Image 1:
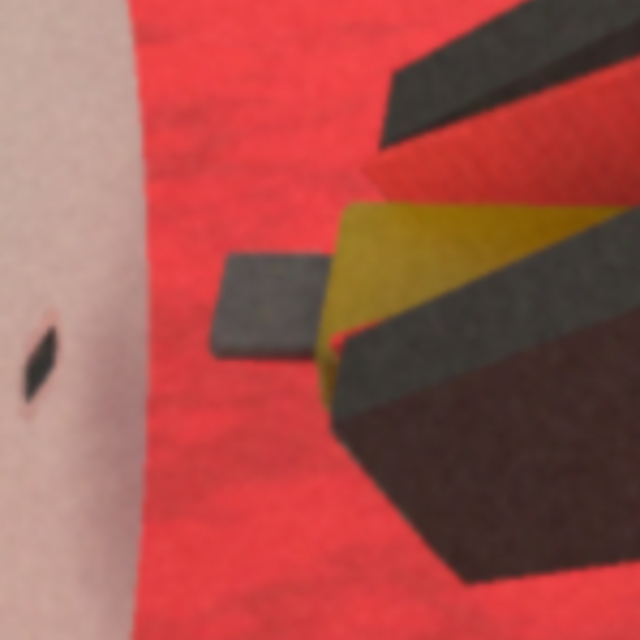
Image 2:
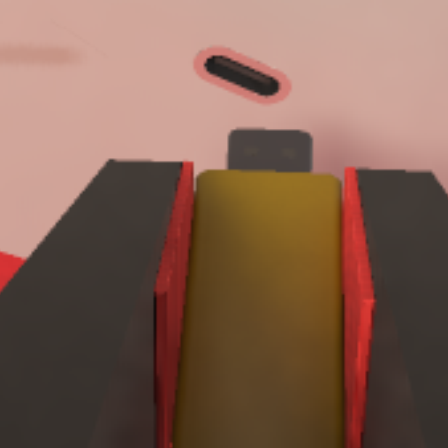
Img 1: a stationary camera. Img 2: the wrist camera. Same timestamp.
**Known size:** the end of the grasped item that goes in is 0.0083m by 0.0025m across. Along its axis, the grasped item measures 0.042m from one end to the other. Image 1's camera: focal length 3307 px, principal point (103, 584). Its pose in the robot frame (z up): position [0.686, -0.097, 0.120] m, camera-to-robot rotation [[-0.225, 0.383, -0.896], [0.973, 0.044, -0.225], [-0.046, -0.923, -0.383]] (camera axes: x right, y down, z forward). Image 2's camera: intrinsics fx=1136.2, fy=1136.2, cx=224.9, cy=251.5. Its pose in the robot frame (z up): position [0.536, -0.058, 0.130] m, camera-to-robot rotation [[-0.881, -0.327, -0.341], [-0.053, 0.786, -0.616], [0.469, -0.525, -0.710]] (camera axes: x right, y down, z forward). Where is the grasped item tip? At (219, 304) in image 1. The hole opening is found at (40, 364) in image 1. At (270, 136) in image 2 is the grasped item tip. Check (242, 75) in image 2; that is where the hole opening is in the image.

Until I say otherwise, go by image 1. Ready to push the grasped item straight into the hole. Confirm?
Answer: No. Turn the grasped item 28° clockwise, as seen from its back end. Move the grasped item 4 mm toward the bottom of the picture and 1 mm to the near side. Then guide it straight in.
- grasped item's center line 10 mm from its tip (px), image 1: (382, 309)
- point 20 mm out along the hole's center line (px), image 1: (362, 373)
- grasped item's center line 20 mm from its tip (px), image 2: (263, 300)
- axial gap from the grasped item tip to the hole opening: 11 mm
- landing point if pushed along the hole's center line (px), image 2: (273, 60)
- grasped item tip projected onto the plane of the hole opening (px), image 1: (43, 300)
